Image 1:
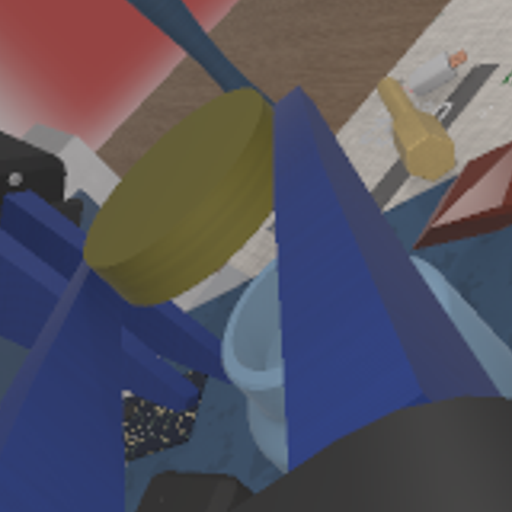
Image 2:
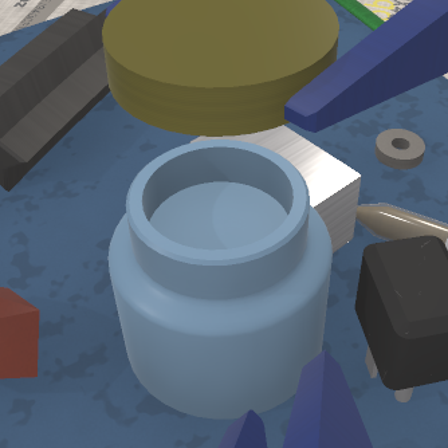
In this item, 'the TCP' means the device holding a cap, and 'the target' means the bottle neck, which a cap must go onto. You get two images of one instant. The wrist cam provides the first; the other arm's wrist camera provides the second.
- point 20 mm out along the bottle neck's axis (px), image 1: (237, 245)
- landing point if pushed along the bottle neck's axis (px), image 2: (224, 179)
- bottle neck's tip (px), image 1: (293, 301)
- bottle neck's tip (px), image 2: (217, 194)
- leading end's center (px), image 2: (221, 67)
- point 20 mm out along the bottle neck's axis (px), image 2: (214, 130)
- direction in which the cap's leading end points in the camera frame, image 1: [0.66, 0.71, 0.24]
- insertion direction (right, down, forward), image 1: [0.66, 0.71, 0.24]
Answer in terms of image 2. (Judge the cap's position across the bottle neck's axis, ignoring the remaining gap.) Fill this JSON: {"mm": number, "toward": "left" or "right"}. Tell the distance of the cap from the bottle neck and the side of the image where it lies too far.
{"mm": 2, "toward": "right"}
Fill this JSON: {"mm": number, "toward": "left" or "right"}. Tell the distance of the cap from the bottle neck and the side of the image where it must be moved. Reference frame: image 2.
{"mm": 2, "toward": "left"}
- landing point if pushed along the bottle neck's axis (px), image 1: (305, 308)
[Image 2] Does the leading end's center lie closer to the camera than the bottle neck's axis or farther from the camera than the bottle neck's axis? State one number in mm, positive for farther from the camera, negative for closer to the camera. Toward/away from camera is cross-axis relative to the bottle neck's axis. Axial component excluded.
+6
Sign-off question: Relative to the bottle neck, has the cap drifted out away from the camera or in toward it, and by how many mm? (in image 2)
Out away from the camera, 6 mm
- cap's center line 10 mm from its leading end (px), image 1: (176, 179)
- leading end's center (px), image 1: (207, 210)
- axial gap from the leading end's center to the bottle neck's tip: 33 mm
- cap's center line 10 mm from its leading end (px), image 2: (220, 29)
